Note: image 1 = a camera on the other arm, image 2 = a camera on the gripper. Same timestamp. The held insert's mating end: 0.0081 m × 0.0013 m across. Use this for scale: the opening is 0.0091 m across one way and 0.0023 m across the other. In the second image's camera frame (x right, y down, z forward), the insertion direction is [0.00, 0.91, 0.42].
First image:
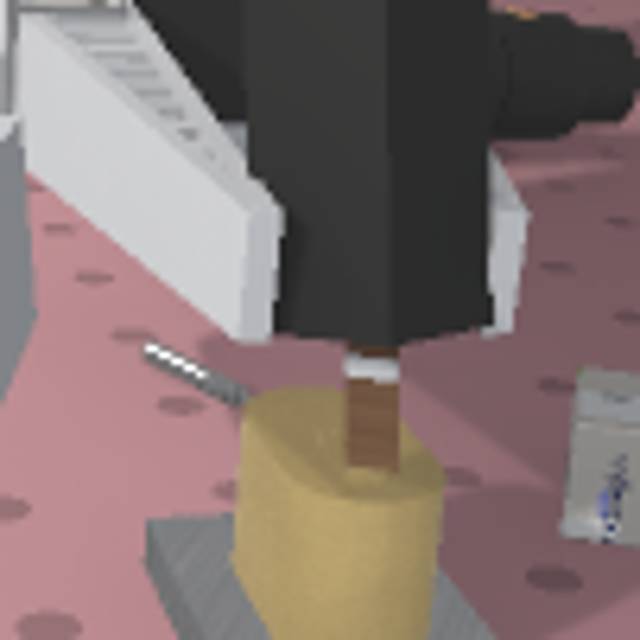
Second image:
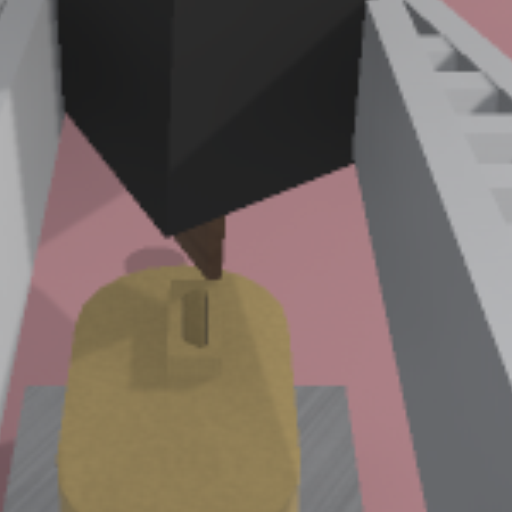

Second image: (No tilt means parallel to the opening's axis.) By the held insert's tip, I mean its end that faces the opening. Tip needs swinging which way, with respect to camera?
Toward the camera.
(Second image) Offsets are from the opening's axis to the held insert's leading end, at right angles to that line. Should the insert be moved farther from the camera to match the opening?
No
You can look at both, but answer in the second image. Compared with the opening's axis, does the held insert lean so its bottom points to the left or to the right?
left
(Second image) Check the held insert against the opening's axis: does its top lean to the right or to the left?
right
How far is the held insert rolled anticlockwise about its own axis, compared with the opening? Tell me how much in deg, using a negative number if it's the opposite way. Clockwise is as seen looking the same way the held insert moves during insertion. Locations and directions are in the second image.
31
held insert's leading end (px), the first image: (375, 467)
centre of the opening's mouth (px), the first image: (351, 446)
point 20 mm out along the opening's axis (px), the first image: (365, 290)
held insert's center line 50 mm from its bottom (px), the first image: (368, 40)
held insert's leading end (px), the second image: (195, 256)
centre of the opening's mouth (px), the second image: (195, 316)
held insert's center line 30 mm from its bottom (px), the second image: (207, 9)
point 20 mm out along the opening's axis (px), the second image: (194, 128)
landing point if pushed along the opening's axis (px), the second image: (195, 264)
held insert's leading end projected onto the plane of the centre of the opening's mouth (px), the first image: (374, 474)
